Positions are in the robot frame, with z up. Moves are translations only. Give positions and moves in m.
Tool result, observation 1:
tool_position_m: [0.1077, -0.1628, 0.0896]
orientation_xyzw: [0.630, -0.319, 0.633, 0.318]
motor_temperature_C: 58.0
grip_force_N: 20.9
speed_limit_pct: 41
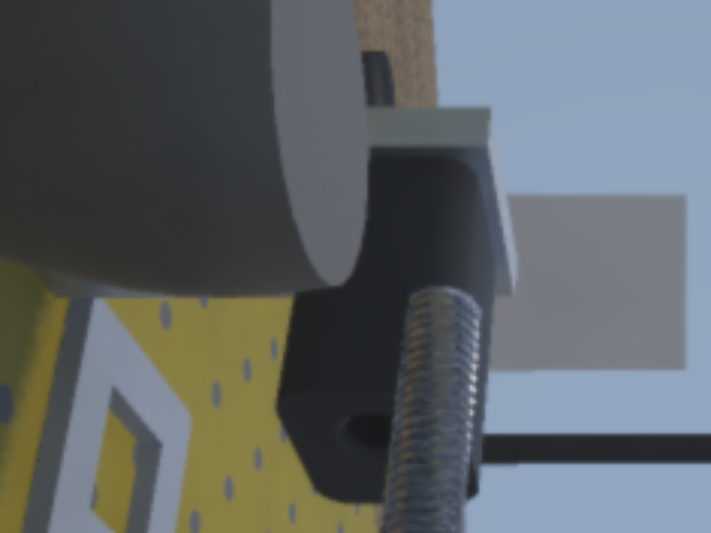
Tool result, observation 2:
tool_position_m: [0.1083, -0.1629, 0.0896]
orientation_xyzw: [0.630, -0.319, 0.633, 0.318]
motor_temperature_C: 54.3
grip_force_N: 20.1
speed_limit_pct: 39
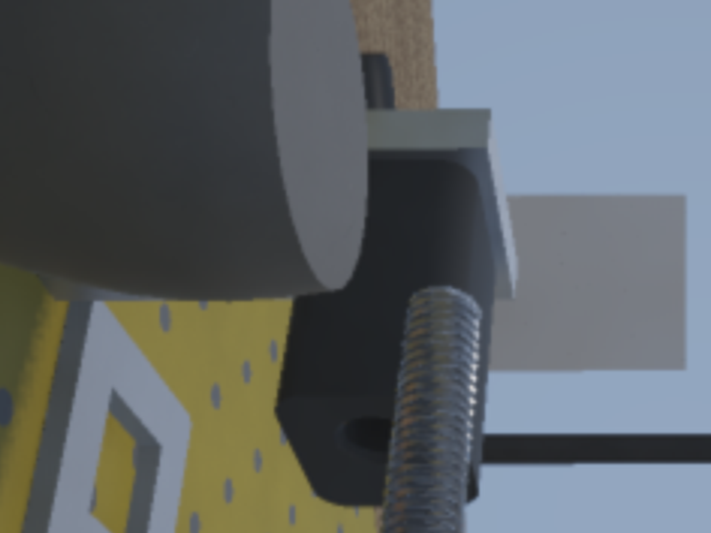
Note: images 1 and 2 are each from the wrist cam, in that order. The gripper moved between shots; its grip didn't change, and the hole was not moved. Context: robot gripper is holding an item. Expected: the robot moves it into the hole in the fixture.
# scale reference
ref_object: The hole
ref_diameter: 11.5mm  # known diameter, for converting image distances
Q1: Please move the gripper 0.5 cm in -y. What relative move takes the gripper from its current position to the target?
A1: [0.0000, -0.0050, 0.0000]
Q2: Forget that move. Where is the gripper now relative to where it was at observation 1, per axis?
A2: [0.0006, -0.0001, 0.0000]
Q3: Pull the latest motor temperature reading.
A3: 54.3 C
